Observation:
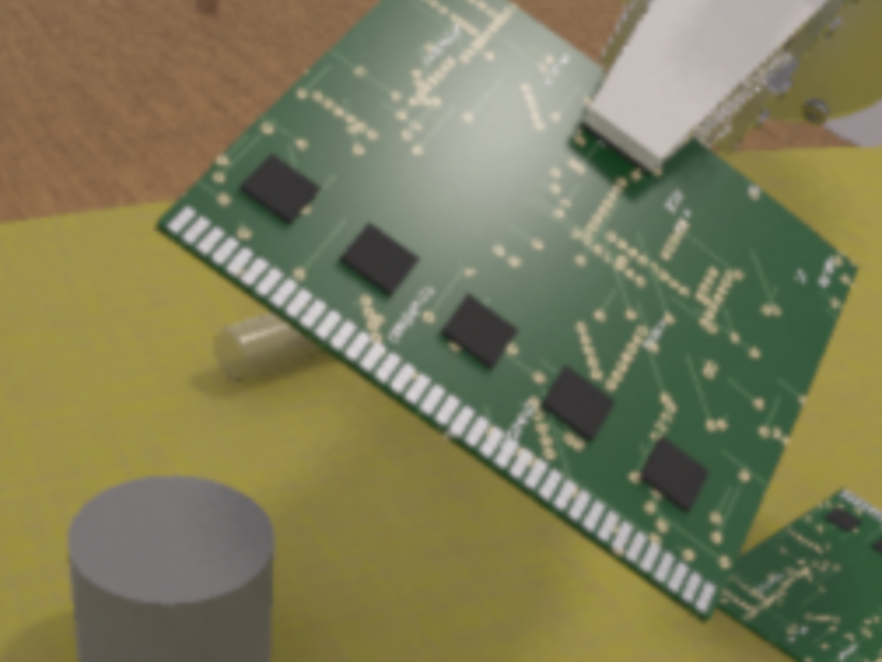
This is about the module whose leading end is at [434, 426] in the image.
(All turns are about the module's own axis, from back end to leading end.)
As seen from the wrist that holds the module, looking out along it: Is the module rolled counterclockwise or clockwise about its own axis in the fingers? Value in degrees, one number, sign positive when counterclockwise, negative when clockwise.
+3.7
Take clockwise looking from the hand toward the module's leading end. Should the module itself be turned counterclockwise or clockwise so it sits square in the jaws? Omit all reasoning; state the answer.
Clockwise
